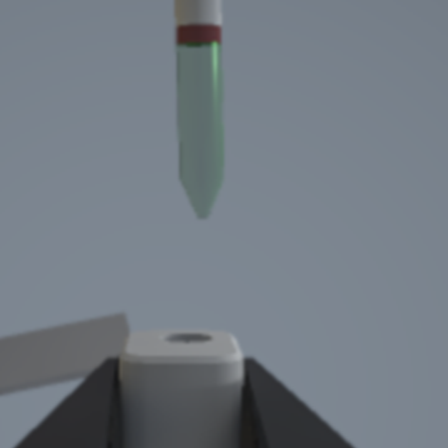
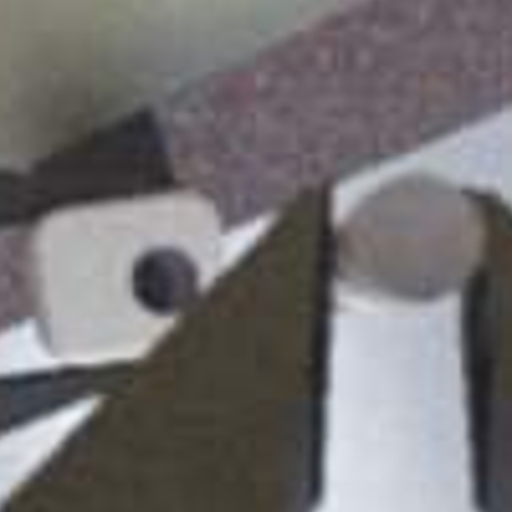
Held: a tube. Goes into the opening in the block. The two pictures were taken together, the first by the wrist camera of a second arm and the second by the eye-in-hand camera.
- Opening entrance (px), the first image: (186, 337)
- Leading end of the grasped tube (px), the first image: (202, 217)
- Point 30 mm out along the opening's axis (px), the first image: (187, 208)
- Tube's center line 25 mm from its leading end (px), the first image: (200, 118)
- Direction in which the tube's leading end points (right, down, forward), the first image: [0.03, 0.94, 0.34]
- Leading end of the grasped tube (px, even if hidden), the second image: (310, 283)
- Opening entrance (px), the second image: (165, 280)
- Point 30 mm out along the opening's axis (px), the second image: (189, 273)
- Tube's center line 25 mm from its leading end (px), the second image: (332, 274)
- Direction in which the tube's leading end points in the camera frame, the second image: [-0.14, 0.11, 0.98]
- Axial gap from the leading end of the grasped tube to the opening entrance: 27.4 mm
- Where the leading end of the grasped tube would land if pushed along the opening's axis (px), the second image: (277, 289)
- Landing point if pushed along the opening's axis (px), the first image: (202, 324)
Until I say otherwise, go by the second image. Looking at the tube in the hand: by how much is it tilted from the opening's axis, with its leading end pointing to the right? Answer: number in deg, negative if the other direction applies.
5
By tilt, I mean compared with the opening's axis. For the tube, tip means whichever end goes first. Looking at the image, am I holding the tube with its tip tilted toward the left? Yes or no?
No
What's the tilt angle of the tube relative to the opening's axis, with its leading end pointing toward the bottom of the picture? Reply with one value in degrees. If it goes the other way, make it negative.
1
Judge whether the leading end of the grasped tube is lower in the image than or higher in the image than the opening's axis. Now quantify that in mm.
1.2 mm lower
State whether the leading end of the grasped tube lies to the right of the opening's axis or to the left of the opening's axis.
Right
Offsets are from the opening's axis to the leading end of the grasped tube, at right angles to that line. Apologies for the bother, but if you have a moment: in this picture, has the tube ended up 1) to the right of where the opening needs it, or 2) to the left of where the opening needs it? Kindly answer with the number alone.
1
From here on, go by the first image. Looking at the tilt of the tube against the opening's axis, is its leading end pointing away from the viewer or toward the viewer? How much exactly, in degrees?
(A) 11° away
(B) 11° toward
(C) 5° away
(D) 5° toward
C
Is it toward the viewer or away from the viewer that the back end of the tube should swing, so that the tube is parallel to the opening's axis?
Away
